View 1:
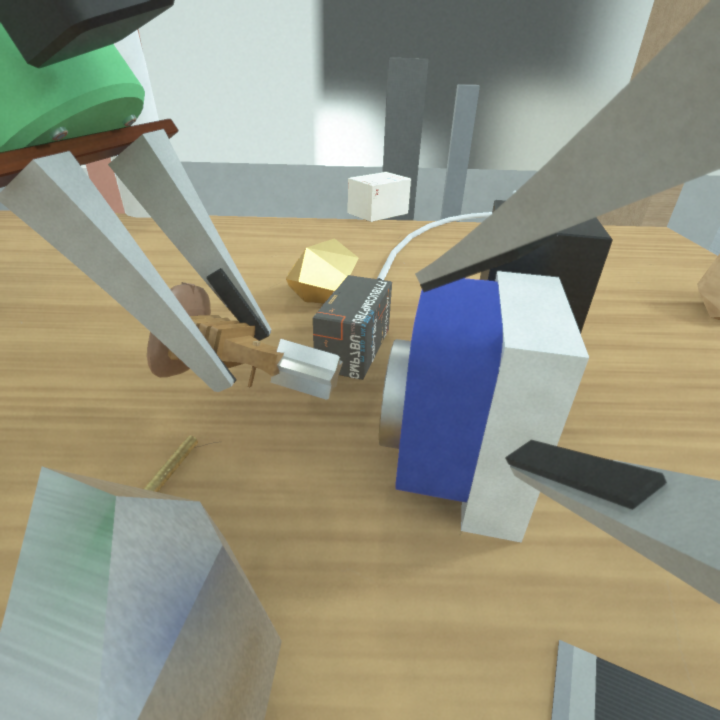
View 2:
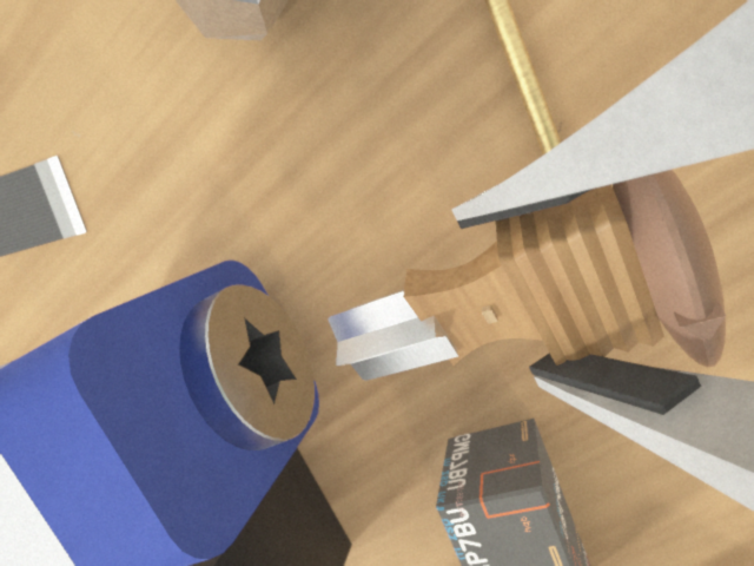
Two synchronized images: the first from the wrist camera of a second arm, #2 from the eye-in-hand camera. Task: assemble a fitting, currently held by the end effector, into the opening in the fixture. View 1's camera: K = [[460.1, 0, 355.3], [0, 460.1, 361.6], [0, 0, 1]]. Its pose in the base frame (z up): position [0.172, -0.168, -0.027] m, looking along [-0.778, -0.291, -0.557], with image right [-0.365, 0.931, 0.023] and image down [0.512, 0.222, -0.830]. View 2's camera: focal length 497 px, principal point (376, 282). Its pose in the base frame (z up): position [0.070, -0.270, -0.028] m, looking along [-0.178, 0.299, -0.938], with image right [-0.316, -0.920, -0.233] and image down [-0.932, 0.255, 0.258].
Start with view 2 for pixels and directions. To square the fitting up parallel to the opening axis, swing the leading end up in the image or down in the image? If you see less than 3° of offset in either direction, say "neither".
Down
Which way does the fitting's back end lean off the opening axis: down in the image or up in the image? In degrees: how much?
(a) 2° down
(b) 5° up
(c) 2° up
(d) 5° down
d
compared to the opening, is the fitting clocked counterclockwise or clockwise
counterclockwise
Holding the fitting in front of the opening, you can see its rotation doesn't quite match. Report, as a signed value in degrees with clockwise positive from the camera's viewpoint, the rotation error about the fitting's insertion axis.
-26 degrees
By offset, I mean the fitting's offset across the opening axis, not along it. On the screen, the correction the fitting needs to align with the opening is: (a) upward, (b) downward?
(a) upward
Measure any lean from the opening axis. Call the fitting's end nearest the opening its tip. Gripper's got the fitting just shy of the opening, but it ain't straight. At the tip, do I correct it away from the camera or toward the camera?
Toward
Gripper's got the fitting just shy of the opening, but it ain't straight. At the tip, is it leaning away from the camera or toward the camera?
Away
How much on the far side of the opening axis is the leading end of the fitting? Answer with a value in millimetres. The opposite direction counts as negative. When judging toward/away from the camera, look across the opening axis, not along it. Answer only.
1
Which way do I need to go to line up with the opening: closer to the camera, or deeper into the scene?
Closer to the camera.
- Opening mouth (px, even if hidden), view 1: (387, 392)
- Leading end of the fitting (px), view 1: (335, 377)
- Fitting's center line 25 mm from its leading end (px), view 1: (276, 359)
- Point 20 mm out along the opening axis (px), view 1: (336, 384)
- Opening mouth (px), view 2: (267, 358)
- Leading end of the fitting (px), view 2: (349, 343)
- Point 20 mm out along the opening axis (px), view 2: (334, 328)
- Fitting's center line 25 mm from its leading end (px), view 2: (446, 313)
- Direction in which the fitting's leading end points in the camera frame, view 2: [-0.85, 0.31, 0.43]
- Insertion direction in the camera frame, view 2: [-0.86, 0.40, 0.32]
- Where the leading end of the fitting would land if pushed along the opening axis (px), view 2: (277, 374)
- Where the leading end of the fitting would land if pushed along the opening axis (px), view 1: (389, 385)
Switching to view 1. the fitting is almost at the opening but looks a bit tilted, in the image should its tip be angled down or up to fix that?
its tip should be angled up.
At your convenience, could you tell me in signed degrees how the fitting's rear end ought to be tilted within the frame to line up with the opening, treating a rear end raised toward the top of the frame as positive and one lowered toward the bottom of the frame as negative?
-8°
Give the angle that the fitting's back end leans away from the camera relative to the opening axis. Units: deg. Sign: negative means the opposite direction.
-1
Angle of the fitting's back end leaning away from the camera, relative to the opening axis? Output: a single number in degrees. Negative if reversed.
-1
